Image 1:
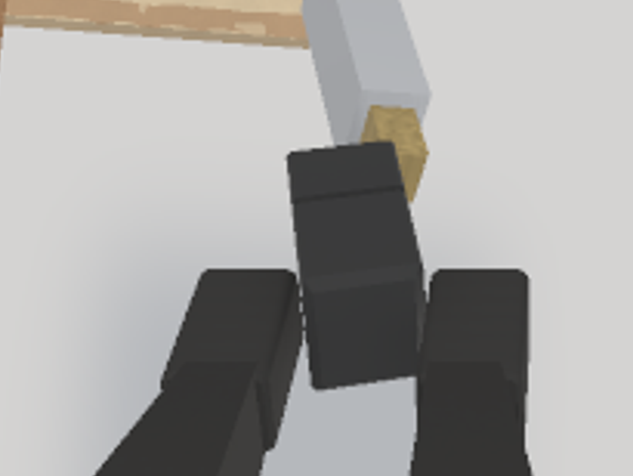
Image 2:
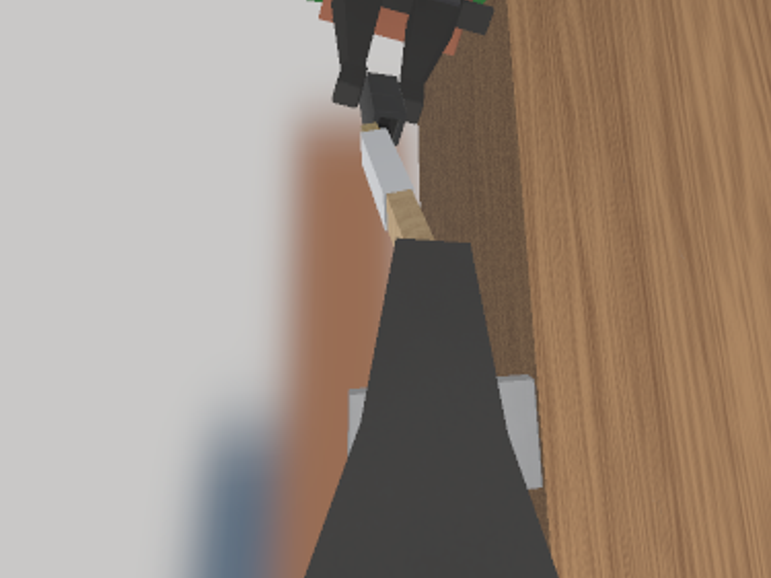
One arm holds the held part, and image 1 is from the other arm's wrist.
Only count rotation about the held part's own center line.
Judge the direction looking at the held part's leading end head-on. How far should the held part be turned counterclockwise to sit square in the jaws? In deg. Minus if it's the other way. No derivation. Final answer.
6
